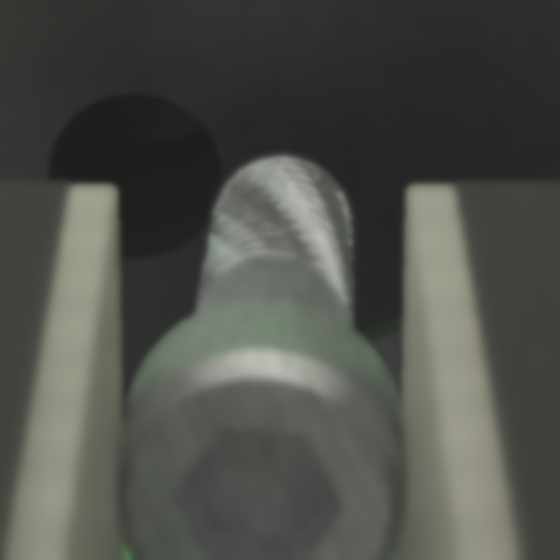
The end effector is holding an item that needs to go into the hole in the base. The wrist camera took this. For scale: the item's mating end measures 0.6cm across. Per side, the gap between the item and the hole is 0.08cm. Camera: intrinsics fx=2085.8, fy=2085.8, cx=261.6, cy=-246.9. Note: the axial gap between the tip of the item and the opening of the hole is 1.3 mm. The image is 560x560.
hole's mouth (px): (135, 176)
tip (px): (282, 220)
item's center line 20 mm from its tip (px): (264, 433)
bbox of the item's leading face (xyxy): [214, 155, 350, 285]
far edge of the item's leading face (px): (277, 285)
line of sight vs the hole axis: 22°
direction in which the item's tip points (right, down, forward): [0.04, -0.13, 0.99]
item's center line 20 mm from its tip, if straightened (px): (286, 463)
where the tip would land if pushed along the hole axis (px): (282, 208)
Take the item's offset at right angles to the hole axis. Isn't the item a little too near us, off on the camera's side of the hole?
No
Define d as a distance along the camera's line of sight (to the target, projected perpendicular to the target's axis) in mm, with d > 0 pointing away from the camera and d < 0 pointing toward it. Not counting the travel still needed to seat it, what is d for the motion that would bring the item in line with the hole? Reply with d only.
-1.0
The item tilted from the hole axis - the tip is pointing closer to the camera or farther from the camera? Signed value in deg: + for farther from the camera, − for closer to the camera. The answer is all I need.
+3
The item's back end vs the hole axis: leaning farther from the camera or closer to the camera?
closer
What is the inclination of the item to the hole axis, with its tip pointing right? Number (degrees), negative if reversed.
+2
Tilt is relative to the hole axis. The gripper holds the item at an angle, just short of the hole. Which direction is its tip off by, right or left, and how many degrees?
Right, 2 degrees
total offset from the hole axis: 6.5 mm
